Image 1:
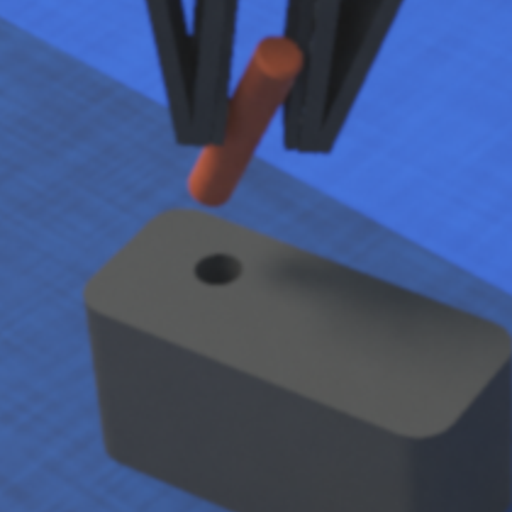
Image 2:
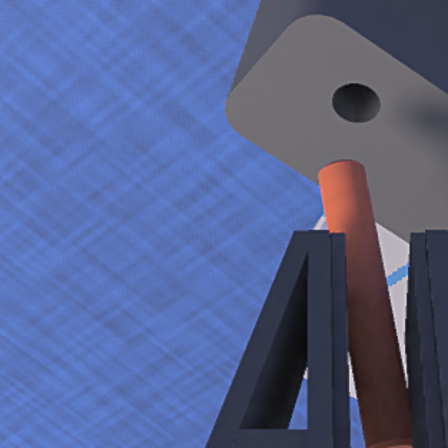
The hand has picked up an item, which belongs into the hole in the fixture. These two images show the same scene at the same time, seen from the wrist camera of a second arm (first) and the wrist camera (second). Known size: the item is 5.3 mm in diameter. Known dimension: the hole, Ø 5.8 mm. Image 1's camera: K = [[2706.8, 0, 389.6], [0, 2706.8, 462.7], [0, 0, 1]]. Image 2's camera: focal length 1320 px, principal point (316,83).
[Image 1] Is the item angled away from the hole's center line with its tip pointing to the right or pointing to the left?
Left

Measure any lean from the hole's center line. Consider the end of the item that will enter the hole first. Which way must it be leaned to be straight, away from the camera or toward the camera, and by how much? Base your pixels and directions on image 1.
Toward the camera, 25°

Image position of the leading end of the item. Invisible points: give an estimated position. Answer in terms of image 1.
(209,188)

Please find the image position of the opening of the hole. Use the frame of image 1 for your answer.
(218,269)

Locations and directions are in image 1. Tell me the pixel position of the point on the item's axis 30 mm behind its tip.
(275,61)

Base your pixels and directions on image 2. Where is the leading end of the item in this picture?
(340,168)

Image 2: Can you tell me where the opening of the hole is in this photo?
(356,103)

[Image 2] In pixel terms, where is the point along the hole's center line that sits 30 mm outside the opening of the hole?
(318,280)

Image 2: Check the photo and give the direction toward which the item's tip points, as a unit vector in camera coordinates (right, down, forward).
[-0.15, -0.85, 0.50]

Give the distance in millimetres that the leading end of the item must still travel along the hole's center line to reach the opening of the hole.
12.2 mm

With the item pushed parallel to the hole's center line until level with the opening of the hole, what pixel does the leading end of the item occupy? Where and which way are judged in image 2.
(354,103)

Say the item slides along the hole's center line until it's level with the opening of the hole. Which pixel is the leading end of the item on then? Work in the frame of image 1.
(217,269)
